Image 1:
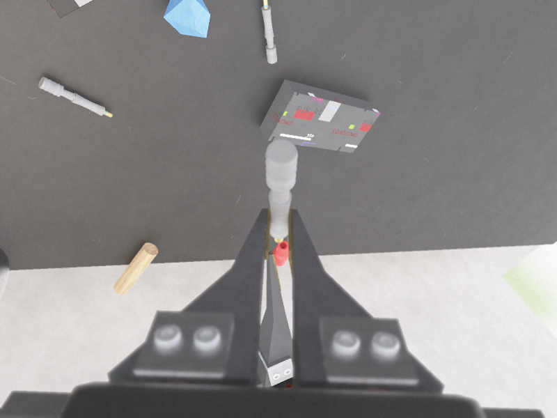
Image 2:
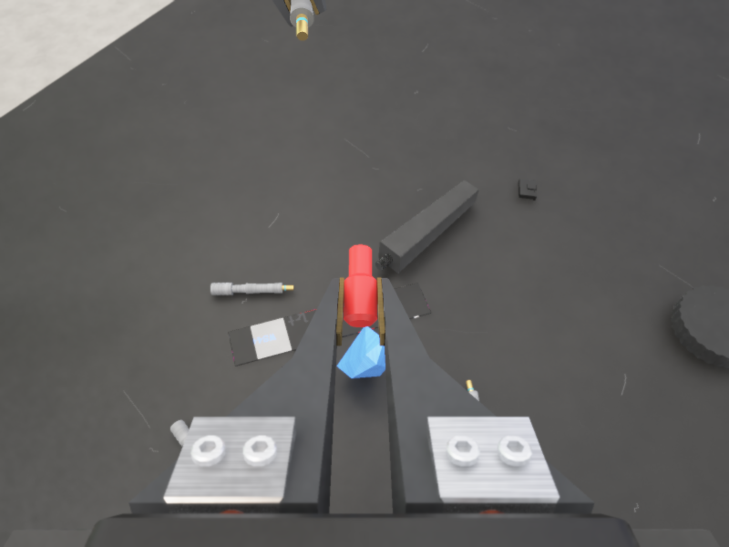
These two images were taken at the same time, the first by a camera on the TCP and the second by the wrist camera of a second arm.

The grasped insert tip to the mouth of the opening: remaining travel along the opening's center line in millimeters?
67.2 mm
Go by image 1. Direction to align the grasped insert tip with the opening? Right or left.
right
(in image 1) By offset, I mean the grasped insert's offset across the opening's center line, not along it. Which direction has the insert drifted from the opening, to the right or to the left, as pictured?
It has drifted to the left.
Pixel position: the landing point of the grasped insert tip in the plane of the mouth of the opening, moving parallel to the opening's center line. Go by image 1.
(266, 286)
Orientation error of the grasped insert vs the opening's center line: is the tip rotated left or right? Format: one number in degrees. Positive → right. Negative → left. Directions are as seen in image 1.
5
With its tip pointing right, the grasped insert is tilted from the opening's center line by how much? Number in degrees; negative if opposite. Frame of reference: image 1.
5
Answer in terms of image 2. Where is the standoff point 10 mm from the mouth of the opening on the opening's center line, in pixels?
(360, 220)
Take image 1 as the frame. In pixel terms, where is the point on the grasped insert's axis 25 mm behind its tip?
(279, 209)
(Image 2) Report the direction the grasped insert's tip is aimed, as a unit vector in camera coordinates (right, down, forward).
[0.07, 0.89, -0.45]
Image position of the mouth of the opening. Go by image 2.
(360, 249)
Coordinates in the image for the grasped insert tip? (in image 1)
(278, 238)
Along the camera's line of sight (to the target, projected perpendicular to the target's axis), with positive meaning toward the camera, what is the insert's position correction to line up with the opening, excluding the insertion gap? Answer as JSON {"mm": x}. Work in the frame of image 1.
{"mm": -26.8}
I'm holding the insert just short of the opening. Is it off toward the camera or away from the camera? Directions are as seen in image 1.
It's off toward the camera.
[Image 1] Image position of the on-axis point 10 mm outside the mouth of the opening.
(285, 238)
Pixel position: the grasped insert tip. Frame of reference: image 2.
(302, 36)
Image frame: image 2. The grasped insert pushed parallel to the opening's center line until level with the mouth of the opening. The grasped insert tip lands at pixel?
(292, 218)
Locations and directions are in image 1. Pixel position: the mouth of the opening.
(283, 245)
